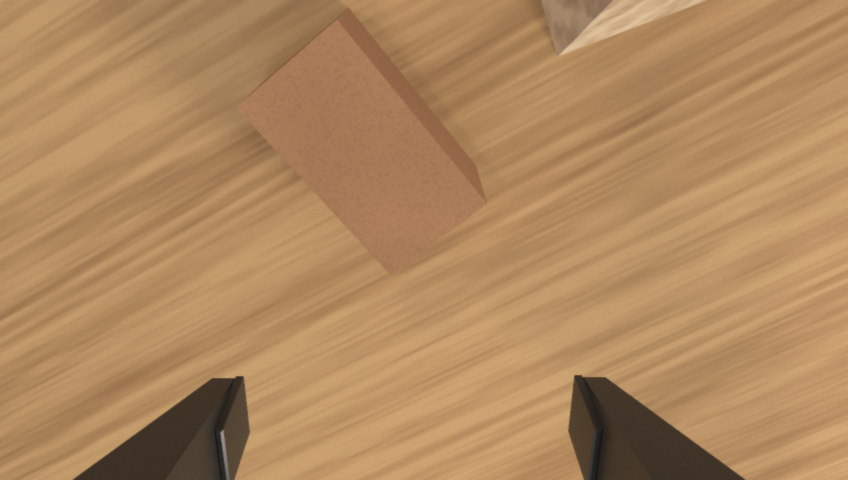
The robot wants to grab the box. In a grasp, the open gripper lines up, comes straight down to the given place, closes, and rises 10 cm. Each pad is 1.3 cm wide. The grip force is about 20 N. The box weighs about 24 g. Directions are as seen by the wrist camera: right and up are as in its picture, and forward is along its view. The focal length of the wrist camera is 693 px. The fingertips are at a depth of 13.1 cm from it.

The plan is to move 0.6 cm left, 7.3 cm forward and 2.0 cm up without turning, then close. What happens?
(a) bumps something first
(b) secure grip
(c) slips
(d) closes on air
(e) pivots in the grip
d

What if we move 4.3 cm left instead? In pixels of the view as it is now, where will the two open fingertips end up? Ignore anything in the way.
[21, 403] and [346, 402]

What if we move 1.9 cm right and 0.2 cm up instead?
[347, 395] and [670, 393]

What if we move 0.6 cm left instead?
[214, 403] and [538, 402]

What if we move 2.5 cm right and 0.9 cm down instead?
[381, 453] and [703, 451]

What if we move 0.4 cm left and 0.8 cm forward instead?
[236, 394] and [542, 393]

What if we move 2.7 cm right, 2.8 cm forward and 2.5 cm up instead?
[398, 266] and [663, 266]
